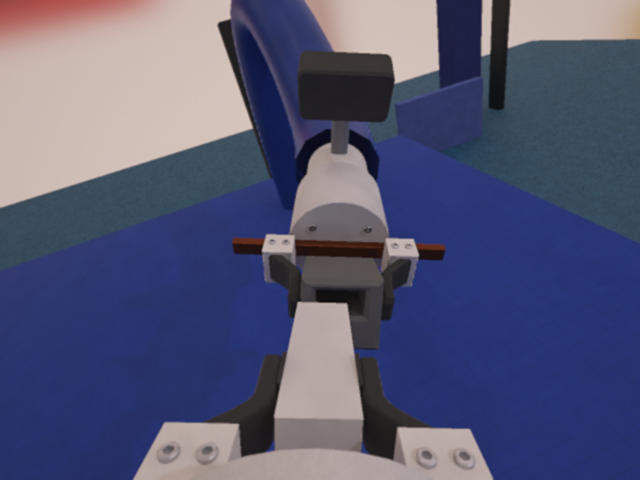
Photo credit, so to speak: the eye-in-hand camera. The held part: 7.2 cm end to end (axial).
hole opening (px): (340,304)
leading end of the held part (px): (322,313)
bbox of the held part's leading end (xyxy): [297, 301, 347, 325]
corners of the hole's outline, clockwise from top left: (315,290), (366,292), (364,317), (314,316)
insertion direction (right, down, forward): [-0.01, -0.22, 0.97]
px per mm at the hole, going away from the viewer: 1.9
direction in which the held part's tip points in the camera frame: [-0.01, -0.23, 0.97]
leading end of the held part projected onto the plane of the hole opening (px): (322,304)
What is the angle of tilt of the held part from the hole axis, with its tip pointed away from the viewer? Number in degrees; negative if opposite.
0
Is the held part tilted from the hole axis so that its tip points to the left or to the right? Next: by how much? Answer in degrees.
0°
